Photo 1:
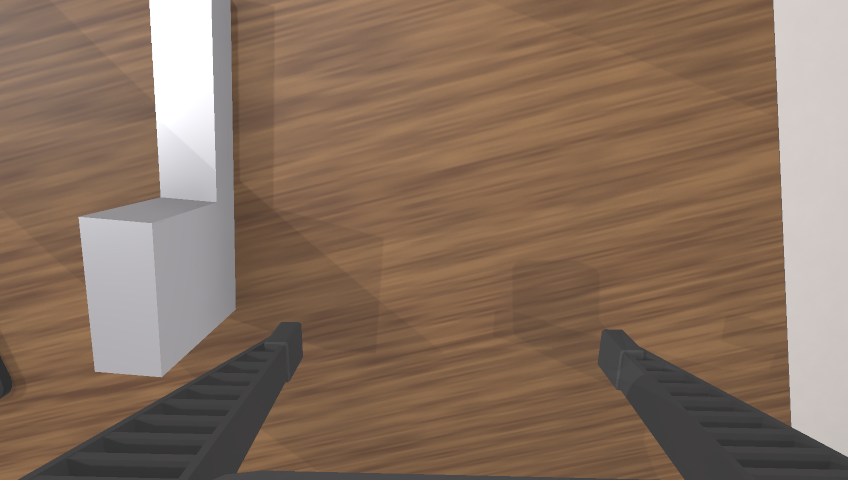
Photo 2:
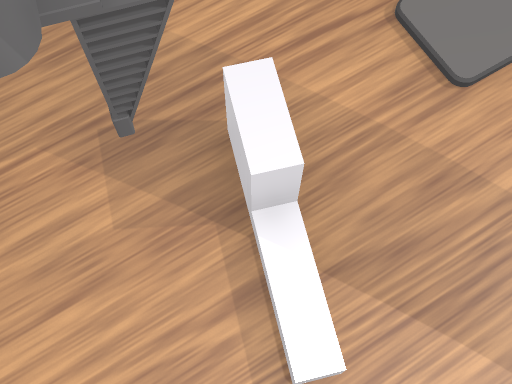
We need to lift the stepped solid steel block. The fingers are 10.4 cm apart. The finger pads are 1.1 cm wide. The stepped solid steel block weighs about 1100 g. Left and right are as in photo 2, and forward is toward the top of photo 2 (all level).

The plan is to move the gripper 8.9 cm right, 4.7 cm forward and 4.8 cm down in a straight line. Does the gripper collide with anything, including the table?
Yes
